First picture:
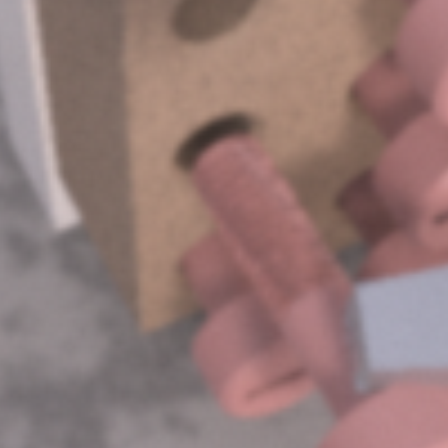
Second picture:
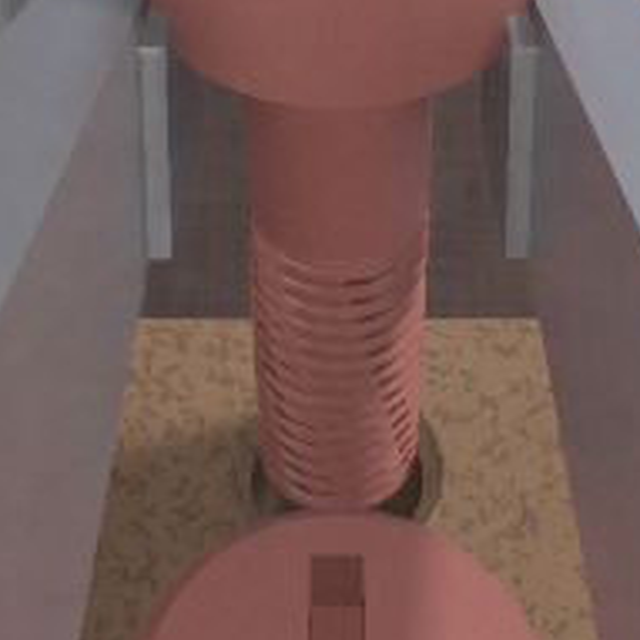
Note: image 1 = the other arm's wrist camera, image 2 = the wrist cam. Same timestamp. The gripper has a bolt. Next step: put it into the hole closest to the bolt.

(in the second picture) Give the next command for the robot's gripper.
It's lined up and straight, so guide it straight in.
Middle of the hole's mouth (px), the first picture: [217, 149]
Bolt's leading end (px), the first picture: [225, 162]
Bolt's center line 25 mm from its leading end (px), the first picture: [286, 258]
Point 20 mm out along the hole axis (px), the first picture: [265, 225]
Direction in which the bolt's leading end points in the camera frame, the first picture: [-0.46, -0.73, 0.51]
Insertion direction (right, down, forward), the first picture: [-0.45, -0.73, 0.51]
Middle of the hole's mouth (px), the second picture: [337, 465]
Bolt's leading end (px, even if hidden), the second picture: [338, 446]
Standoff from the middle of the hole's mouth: 3 mm
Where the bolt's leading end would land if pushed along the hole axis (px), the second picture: [338, 465]
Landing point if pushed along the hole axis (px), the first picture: [217, 149]
